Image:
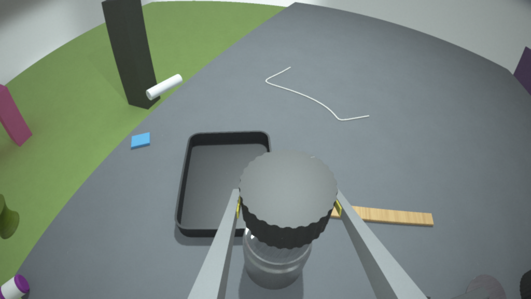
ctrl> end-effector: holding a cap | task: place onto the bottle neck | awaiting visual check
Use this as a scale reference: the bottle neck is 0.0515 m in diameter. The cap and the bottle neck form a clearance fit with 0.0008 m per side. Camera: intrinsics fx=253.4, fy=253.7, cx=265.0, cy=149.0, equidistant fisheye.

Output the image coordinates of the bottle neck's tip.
(279, 232)

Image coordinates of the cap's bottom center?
(286, 209)

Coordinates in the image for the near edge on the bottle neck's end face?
(273, 262)

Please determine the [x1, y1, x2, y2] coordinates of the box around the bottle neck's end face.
[246, 204, 311, 263]

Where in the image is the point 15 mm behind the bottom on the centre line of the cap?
(287, 196)

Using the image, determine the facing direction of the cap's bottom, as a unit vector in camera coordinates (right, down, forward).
[0.00, 0.72, 0.70]

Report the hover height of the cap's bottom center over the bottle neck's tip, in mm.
30

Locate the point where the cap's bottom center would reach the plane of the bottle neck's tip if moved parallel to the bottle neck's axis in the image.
(282, 230)

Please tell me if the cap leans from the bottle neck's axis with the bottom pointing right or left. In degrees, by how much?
2° right

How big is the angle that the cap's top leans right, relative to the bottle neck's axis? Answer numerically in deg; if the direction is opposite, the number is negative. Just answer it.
-2

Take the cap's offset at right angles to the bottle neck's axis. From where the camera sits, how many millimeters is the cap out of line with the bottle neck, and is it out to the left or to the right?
2 mm, to the right

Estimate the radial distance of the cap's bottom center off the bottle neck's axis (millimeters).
3
